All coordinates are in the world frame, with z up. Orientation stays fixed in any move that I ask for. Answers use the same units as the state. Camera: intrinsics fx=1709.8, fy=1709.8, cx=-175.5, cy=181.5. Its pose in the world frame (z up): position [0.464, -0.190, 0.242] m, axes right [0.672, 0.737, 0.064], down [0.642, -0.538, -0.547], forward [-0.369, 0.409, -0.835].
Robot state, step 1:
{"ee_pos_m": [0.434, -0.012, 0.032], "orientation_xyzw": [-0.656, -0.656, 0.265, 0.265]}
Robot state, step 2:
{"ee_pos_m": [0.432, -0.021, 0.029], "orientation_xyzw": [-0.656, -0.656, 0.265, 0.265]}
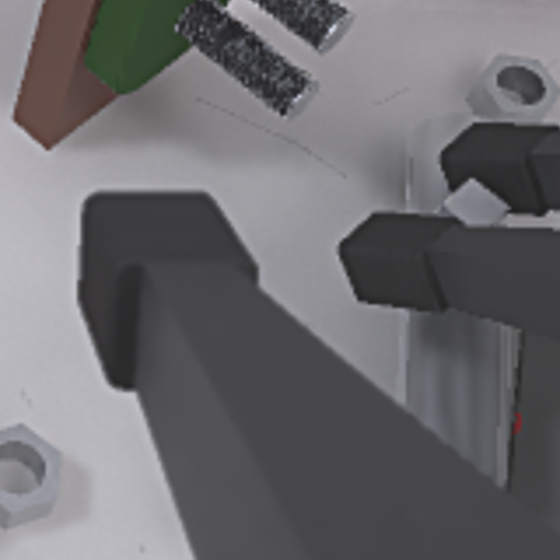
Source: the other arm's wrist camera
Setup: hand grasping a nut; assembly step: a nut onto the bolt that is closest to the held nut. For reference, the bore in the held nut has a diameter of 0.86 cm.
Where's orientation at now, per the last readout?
[-0.656, -0.656, 0.265, 0.265]
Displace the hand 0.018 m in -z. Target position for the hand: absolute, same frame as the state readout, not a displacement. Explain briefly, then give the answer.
Now at [0.432, -0.021, 0.029]
Move by [0.000, 0.000, -0.018]
x: 0.432 + 0.000 = 0.432
y: -0.021 + 0.000 = -0.021
z: 0.029 - 0.018 = 0.011
Final answer: [0.432, -0.021, 0.011]
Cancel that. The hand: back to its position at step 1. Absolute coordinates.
[0.434, -0.012, 0.032]
